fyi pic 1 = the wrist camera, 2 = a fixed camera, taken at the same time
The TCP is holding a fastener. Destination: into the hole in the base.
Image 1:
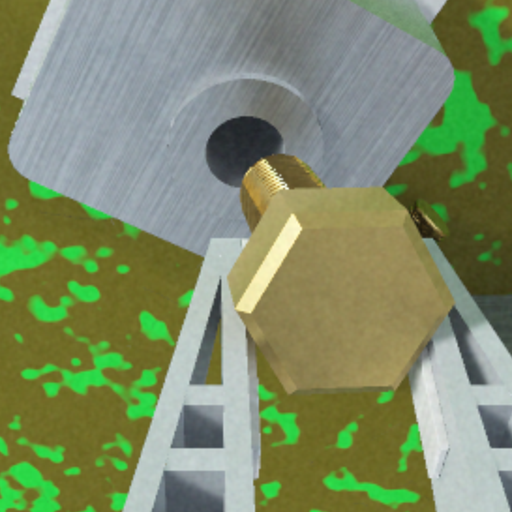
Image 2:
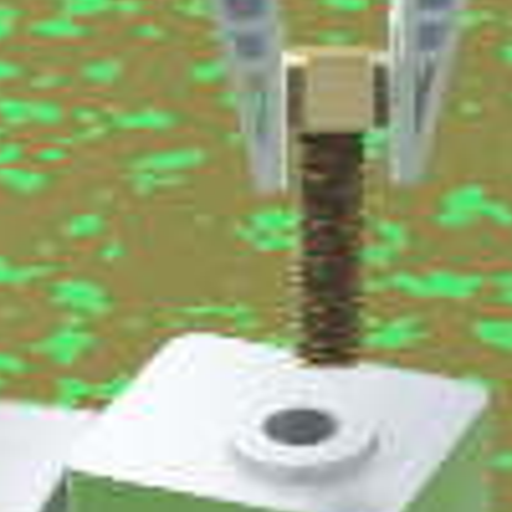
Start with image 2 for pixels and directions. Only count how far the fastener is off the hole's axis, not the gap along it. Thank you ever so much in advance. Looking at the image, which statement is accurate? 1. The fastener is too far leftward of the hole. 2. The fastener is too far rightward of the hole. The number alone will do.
2
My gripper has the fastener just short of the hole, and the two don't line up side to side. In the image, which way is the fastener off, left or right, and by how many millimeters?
Right, 3.8 mm
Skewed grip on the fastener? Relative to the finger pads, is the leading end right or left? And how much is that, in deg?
left, 3.4 degrees
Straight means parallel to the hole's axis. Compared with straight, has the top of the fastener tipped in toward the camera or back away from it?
It has tipped 17.2 degrees back away from the camera.
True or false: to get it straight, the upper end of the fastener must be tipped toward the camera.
True
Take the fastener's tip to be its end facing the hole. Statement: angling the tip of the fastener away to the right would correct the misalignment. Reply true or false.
true
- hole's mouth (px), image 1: (245,153)
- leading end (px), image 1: (278,192)
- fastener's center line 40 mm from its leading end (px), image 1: (344,303)
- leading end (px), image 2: (329,363)
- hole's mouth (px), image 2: (301,426)
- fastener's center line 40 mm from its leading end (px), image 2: (333,62)
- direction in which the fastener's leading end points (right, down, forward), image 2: [-0.01, 0.99, 0.12]
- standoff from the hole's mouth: 9.5 mm
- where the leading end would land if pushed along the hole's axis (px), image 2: (330,426)
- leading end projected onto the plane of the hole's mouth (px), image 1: (274,156)
